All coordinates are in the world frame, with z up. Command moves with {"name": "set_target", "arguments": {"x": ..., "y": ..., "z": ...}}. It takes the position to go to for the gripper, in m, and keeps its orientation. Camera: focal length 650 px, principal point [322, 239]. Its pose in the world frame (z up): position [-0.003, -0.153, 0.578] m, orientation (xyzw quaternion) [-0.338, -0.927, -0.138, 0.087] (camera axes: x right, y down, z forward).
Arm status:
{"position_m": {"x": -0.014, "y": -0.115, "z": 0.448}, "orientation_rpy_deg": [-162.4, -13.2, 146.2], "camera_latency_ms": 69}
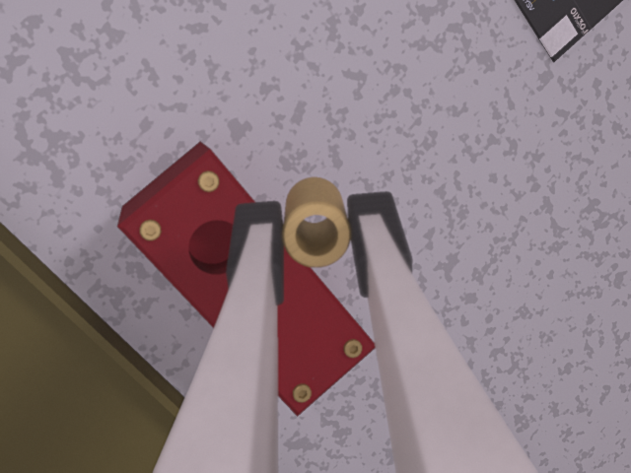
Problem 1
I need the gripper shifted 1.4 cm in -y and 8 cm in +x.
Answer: {"name": "set_target", "arguments": {"x": 0.066, "y": -0.129, "z": 0.448}}
